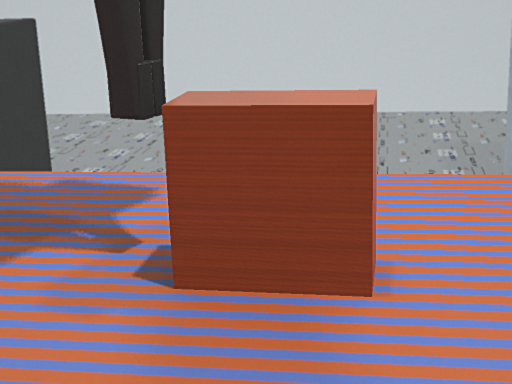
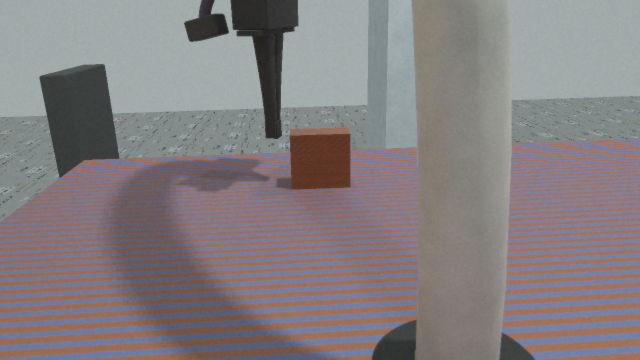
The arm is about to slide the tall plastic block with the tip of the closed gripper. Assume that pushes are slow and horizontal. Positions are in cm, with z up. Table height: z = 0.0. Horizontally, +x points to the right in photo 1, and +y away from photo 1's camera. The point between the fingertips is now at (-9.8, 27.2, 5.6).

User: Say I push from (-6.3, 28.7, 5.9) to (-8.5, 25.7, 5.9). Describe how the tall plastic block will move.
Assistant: It slides, and turns counterclockwise by about 25° (seen from above).
